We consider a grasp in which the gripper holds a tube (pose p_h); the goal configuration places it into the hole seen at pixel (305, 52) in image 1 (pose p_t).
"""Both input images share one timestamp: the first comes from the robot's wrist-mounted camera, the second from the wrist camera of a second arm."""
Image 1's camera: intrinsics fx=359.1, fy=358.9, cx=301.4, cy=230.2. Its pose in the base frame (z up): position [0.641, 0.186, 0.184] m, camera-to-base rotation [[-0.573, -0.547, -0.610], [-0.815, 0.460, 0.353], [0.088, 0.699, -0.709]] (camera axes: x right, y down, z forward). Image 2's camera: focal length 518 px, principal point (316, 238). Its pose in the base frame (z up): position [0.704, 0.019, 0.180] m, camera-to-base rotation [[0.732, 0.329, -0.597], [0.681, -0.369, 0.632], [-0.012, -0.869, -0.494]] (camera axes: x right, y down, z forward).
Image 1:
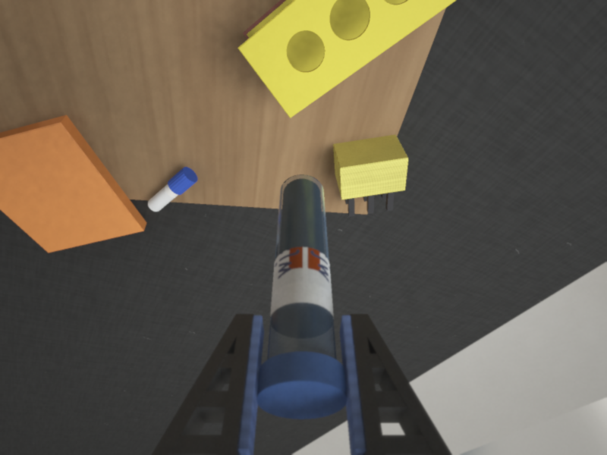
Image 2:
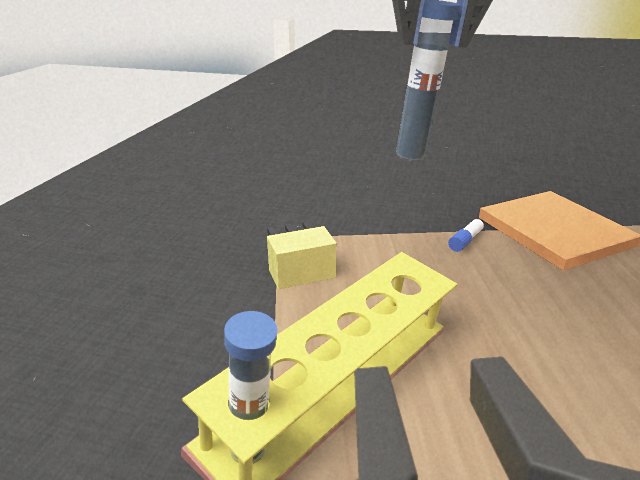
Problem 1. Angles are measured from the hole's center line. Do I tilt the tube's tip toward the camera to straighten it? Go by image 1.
No.
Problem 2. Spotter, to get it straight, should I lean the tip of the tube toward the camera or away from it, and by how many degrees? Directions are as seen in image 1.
Away from the camera, 4.3°
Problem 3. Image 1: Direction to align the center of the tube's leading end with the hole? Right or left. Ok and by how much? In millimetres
right, 3 mm
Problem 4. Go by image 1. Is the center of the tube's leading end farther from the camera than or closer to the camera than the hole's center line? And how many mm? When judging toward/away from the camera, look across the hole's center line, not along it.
farther, 31 mm
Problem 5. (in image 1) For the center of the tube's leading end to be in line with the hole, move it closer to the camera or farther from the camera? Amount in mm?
closer, 31 mm
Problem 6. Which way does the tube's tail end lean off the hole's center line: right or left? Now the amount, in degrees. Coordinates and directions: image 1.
left, 0.4 degrees
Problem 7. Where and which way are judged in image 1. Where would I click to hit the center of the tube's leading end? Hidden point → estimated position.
(301, 191)
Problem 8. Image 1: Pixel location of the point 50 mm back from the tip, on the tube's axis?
(301, 321)
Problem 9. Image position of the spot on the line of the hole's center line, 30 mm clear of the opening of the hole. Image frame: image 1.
(306, 72)
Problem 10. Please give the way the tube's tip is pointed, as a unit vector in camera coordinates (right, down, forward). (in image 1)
[0.00, -0.67, 0.74]
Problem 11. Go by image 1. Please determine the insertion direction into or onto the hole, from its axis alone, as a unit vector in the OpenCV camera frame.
[0.00, -0.61, 0.79]
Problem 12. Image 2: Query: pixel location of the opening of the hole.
(406, 284)
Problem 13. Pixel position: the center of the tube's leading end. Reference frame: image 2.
(410, 156)
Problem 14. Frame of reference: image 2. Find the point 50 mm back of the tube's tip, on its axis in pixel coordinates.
(430, 46)
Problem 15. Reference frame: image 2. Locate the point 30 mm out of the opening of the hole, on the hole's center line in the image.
(419, 234)
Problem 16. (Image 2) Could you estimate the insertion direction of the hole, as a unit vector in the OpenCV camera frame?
[-0.09, 0.81, 0.57]
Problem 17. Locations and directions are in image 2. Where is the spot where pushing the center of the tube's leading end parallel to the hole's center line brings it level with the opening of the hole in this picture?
(390, 247)
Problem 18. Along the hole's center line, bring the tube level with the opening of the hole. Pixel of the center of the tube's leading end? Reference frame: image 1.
(301, 127)
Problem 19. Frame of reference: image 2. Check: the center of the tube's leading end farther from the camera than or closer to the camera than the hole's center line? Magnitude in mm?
farther, 28 mm
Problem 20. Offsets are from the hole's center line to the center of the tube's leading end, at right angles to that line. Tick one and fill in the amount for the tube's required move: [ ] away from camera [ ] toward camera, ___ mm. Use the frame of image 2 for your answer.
Toward camera, 28 mm
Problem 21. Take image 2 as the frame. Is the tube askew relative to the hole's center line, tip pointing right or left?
right
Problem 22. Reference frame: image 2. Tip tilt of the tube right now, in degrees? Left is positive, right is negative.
-1.7°
